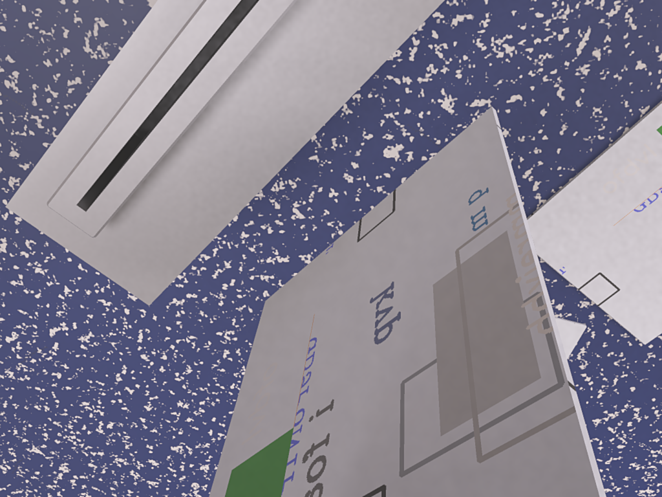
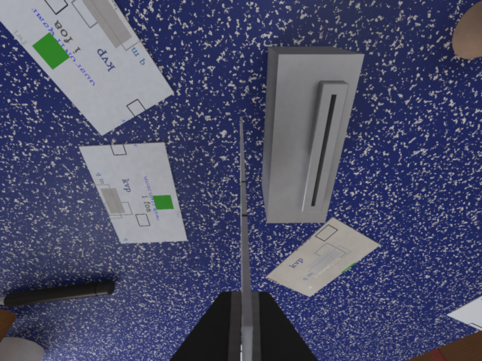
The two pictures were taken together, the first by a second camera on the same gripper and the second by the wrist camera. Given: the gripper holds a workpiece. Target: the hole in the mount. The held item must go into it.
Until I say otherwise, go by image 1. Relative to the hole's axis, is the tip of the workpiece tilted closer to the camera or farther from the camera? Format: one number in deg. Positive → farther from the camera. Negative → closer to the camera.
-4.2
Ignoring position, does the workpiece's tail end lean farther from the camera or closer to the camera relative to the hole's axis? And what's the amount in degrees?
Farther, 4.2°
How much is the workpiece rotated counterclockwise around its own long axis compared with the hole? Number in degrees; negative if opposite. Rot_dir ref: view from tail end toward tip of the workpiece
0.0
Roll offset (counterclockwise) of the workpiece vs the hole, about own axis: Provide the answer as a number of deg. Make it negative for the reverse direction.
0.0
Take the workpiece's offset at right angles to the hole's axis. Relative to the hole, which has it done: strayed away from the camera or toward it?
away
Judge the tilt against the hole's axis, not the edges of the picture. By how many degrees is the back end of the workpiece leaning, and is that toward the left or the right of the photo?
2.1°, toward the left.
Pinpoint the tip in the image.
[367, 216]
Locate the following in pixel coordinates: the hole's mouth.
[171, 97]
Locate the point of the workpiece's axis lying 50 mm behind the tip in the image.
[342, 463]
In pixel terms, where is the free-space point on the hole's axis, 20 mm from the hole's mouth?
[133, 144]
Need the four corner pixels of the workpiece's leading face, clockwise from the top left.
[270, 296], [484, 112], [488, 116], [273, 299]
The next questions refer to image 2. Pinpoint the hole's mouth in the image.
[322, 157]
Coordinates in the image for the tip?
[241, 176]
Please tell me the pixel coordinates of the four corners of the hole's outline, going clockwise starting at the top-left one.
[331, 95], [336, 95], [314, 205], [311, 205]
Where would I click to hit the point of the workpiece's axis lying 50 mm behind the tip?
[242, 258]
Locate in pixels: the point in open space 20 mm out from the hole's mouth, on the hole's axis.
[337, 181]
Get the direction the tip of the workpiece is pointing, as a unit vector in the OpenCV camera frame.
[-0.01, -0.46, 0.89]
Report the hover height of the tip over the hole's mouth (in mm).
3.3 mm
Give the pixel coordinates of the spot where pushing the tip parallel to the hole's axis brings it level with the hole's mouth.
[241, 172]
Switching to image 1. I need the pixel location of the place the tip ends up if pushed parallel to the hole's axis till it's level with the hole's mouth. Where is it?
[367, 207]
